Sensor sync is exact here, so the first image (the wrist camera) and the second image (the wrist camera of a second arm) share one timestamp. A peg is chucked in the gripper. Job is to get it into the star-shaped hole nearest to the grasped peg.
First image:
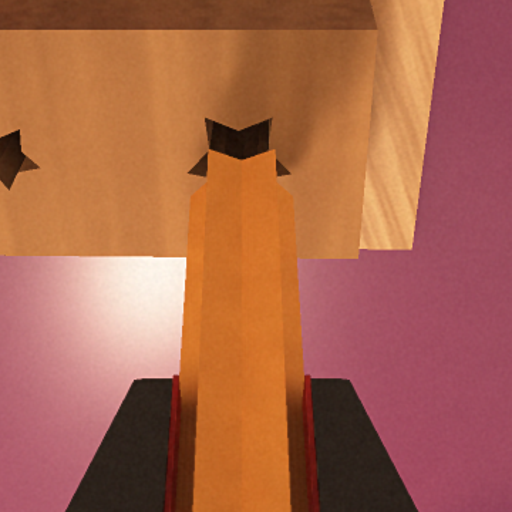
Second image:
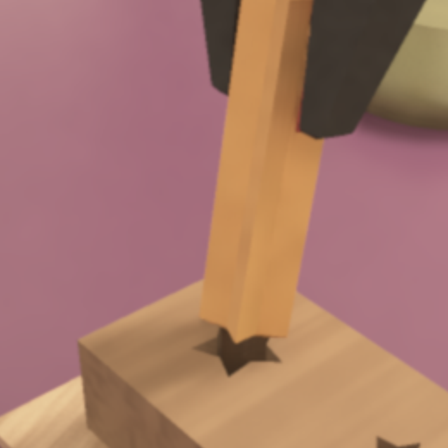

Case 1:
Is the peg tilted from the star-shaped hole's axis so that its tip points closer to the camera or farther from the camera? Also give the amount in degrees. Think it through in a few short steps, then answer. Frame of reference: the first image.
Tip at (241, 179)
50 mm back along its center line: (241, 482)
If it were straight, that would be at (224, 428)
The difference has a component of 58.5 px farther from the camera
At about 6.4 px/mm, that's 58.5 / 6.4 = 9.1 mm
Its tail end leans asin(9.1 / 50) = 10° that way, so its tip points closer to the camera
=> 10° closer

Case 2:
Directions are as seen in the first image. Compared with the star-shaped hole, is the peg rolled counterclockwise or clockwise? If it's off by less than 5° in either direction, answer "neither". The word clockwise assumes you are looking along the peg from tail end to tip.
neither

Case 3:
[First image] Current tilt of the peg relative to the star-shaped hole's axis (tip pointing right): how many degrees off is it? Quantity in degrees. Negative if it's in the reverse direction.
-3

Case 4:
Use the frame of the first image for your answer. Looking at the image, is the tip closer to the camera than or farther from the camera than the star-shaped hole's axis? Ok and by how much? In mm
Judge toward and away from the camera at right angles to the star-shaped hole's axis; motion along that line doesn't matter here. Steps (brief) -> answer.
The first image: tip at (241, 179), star-shaped hole at (238, 158)
The second image: tip at (245, 324), star-shaped hole at (239, 345)
Let g be the gap along the axis, d the offset away from the first image's camera, and s the offset to the right in the first image
s ≈ 0.6 mm
In the first image it looks 3.1 mm out along the axis: 0.48 g + 0.88 d = 3.1
In the second image it looks 3.6 mm out along the axis: 0.76 g + 0.39 d + 0.51 s = 3.6
Solving: g = 3.5 mm, d = 1.6 mm
=> 1.6 mm farther

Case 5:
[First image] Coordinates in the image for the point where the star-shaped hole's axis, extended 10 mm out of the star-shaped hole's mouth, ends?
(236, 192)

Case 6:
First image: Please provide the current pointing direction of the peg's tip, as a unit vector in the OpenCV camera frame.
[0.00, -0.73, 0.68]

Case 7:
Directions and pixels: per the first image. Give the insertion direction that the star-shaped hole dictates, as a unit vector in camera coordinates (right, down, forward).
[0.03, -0.59, 0.80]

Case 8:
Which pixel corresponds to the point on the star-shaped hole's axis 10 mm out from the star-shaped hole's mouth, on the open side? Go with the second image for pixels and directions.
(240, 299)

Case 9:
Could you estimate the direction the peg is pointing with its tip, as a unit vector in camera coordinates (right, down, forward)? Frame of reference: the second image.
[-0.19, 0.88, 0.44]

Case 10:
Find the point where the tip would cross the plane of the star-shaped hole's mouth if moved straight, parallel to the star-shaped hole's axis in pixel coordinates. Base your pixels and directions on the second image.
(245, 340)

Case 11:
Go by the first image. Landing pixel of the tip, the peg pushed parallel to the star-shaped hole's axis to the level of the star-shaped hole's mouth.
(242, 168)
